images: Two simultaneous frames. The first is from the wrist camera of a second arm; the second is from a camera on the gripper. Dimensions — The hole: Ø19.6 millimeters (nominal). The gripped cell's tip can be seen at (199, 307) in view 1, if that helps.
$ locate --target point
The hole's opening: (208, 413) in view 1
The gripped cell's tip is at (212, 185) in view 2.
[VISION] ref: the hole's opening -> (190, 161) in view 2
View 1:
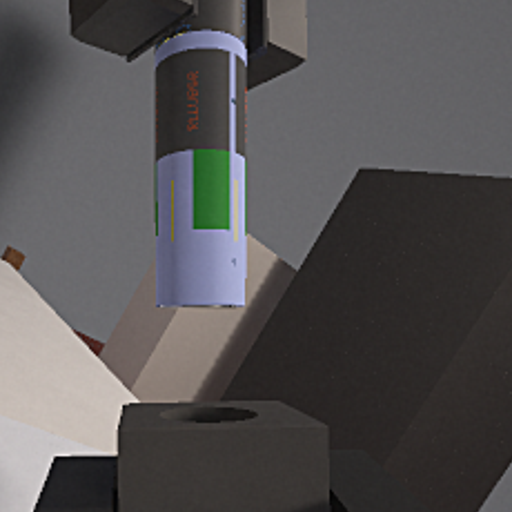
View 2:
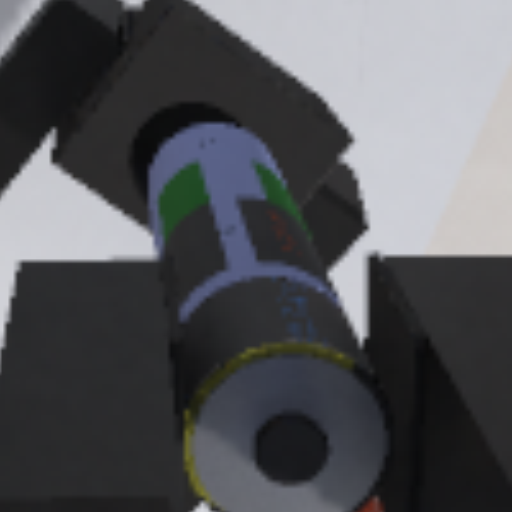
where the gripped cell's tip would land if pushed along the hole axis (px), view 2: (199, 143)
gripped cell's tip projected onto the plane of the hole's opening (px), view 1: (202, 411)
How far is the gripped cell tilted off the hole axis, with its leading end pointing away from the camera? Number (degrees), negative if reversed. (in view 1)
1
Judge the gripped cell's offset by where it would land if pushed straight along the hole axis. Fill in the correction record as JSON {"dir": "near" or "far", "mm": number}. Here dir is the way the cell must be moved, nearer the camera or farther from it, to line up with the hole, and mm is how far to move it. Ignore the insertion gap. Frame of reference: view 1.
{"dir": "near", "mm": 3}
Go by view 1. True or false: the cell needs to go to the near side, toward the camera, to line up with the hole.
True
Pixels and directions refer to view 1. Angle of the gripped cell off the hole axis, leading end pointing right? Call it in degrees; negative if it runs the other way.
-1
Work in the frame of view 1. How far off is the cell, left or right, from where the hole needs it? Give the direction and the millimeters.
1 mm left
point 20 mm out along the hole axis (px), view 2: (201, 203)
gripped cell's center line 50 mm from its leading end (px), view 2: (264, 359)
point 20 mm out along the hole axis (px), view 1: (205, 313)
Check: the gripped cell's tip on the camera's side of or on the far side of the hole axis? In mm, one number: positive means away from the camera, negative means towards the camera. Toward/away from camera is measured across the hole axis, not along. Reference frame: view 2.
-3
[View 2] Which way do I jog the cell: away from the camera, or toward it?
away
